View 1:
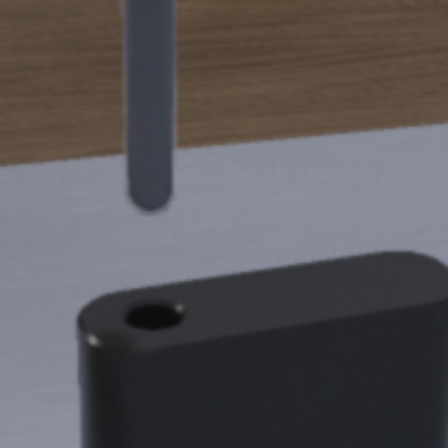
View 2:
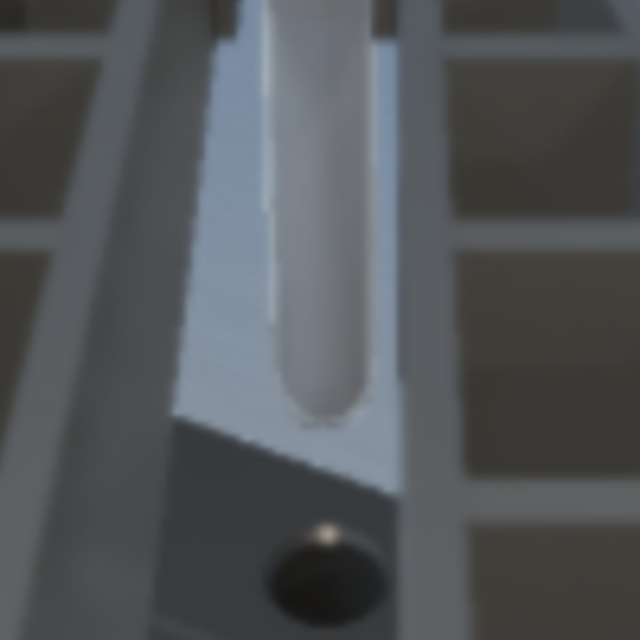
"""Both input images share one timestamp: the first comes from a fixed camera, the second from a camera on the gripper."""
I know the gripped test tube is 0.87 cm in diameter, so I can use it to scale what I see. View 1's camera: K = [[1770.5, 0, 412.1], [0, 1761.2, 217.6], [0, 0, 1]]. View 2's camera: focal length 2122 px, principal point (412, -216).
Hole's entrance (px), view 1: (153, 314)
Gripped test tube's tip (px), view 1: (150, 213)
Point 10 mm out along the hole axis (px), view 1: (153, 263)
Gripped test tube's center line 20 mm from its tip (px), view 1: (149, 103)
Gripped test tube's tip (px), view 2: (324, 414)
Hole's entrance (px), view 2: (328, 576)
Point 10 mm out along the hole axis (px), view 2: (327, 490)
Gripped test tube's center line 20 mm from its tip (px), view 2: (322, 221)
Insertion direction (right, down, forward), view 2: [-0.01, 0.90, 0.43]
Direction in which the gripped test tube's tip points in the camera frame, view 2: [-0.01, 0.90, 0.43]
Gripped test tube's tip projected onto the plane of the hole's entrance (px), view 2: (327, 583)
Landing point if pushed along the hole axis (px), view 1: (150, 312)

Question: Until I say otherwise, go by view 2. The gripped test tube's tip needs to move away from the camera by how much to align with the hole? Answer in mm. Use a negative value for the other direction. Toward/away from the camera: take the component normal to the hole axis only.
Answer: 1

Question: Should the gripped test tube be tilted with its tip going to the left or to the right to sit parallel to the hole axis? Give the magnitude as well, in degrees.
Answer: 0 degrees

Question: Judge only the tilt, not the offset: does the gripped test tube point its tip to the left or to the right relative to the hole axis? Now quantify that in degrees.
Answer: 0 degrees
